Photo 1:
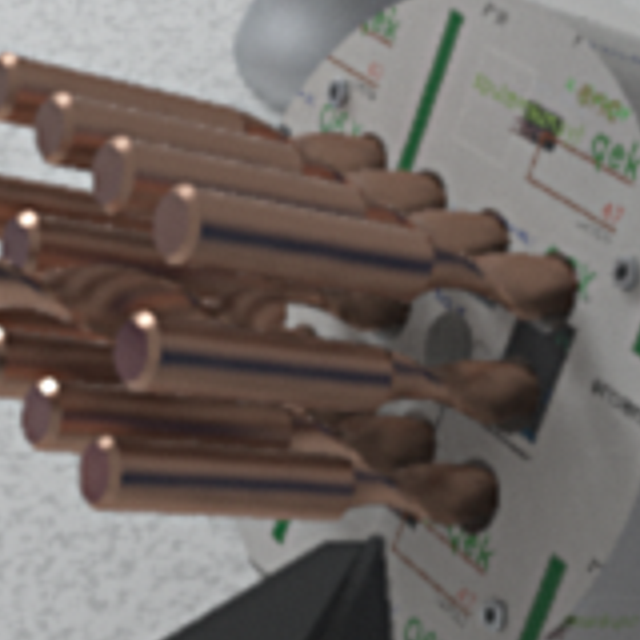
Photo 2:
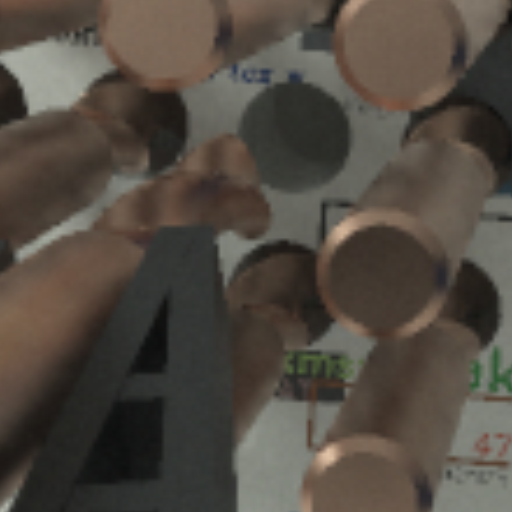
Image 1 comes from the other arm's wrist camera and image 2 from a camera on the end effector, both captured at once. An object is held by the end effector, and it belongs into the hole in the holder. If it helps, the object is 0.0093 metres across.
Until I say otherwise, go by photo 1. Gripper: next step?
It's lined up and straight, so slide it straight in.
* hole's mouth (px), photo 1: (448, 348)
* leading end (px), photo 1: (277, 325)
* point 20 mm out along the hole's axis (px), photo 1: (335, 333)
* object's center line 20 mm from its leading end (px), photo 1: (143, 306)
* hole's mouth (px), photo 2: (294, 137)
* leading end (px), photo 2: (236, 185)
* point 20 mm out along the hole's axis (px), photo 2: (256, 168)
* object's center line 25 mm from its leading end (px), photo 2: (167, 243)
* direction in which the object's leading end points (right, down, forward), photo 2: [0.03, -0.10, 0.99]
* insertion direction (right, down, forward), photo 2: [0.03, -0.10, 0.99]
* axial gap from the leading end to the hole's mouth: 29.7 mm
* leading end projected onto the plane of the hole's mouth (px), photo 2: (296, 137)
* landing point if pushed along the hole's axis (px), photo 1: (448, 349)
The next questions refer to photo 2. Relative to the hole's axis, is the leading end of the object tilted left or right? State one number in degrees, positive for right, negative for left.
-0.2
